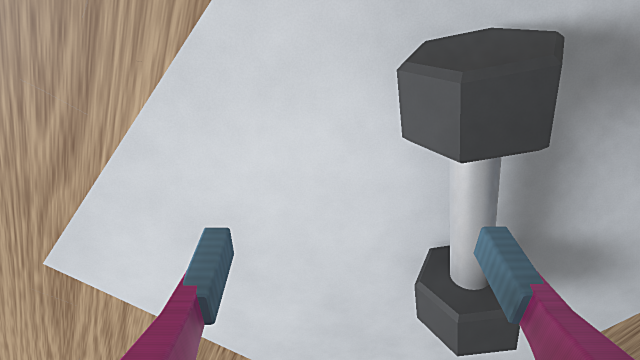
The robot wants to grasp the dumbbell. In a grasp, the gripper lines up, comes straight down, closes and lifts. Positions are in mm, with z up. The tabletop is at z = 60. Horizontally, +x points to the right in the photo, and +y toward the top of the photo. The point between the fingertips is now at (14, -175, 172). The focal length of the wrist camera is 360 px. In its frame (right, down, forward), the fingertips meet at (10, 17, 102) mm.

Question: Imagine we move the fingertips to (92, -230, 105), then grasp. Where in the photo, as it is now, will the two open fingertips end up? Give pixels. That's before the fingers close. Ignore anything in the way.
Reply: (421, 233) and (553, 232)

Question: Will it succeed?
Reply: No

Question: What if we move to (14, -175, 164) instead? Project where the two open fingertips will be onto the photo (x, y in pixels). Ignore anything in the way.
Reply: (237, 223) and (466, 222)

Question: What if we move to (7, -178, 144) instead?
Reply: (231, 194) and (426, 194)

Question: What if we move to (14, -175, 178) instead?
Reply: (228, 259) and (484, 258)

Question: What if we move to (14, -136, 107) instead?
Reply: (253, 48) and (436, 48)
